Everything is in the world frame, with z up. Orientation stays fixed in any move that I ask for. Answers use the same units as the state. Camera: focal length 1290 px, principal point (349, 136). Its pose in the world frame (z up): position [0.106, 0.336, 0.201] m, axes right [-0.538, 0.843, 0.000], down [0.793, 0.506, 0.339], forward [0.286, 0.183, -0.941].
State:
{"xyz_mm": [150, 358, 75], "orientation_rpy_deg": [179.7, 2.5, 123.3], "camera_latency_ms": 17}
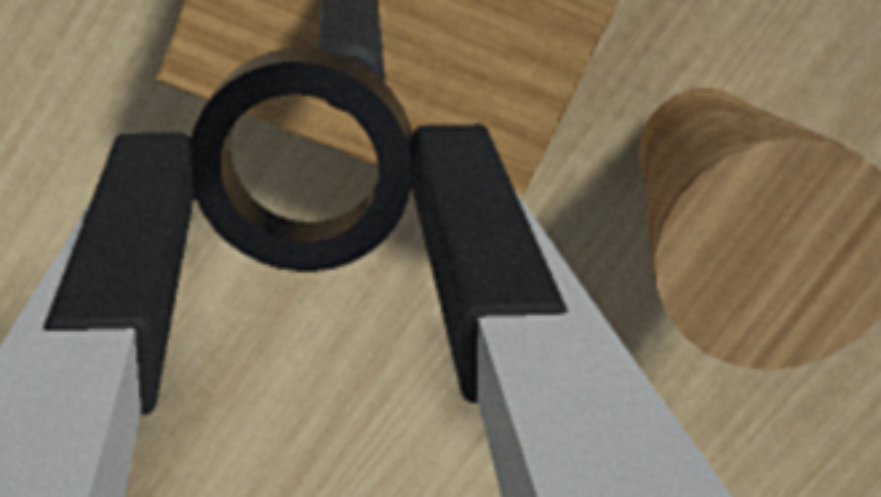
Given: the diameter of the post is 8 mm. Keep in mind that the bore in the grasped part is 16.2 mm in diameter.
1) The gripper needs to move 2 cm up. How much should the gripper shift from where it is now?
[0, 0, 20]
